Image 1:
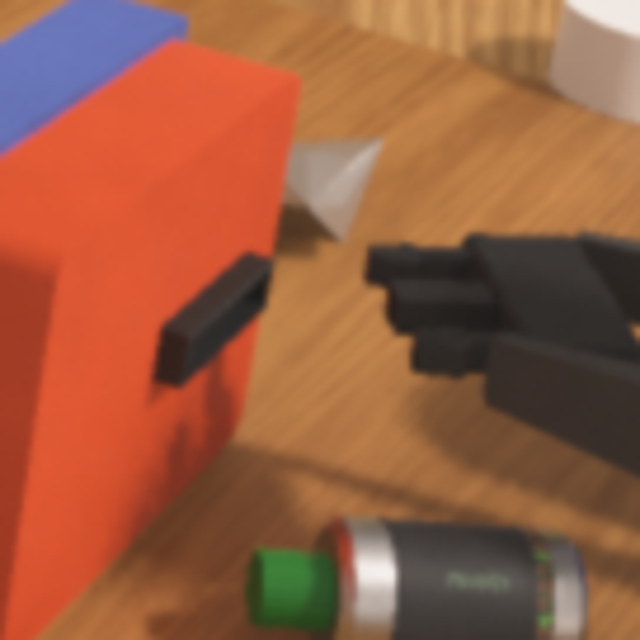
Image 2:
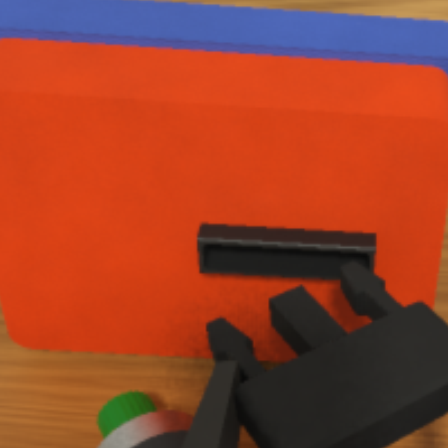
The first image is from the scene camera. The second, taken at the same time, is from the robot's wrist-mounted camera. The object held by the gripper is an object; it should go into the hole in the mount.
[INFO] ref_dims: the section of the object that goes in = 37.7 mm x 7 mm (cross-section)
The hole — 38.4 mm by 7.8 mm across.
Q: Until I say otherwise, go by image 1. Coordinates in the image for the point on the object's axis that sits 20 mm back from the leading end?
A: [501, 310]

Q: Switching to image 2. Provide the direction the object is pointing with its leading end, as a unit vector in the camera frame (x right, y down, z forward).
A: [-0.57, -0.51, 0.64]

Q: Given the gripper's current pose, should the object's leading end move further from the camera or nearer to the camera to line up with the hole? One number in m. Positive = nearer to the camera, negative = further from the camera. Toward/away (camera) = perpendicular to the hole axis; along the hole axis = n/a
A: -0.0116

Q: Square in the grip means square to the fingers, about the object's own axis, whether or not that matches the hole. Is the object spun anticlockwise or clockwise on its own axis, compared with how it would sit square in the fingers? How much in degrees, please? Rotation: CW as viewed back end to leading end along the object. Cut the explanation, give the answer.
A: 0°

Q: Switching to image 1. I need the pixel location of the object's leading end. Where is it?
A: [390, 308]

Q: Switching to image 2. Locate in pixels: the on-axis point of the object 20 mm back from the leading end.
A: [338, 362]

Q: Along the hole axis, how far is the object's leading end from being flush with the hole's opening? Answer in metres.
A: 0.0274 m

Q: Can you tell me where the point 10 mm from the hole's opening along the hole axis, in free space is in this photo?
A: [282, 289]

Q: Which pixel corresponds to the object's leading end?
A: [284, 303]

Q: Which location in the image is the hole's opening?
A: [286, 261]

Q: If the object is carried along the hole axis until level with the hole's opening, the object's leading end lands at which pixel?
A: [296, 222]

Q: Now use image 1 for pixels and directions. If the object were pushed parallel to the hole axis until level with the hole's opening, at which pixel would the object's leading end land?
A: [245, 261]

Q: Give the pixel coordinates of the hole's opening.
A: [230, 323]

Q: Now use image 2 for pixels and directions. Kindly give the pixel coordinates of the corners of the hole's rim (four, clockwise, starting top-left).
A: [202, 243], [370, 253], [368, 278], [204, 269]

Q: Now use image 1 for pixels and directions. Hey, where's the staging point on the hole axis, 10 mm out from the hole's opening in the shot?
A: [282, 340]

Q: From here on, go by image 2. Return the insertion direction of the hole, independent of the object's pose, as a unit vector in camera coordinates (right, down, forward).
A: [0.00, -0.62, 0.78]

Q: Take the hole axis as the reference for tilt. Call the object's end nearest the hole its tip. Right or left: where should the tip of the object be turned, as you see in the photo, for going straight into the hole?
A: right

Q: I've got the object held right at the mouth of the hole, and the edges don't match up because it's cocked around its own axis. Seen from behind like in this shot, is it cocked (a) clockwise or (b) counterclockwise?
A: b

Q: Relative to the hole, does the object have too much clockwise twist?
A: No.

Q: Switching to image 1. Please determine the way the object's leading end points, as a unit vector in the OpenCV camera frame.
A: [-0.99, -0.03, -0.11]
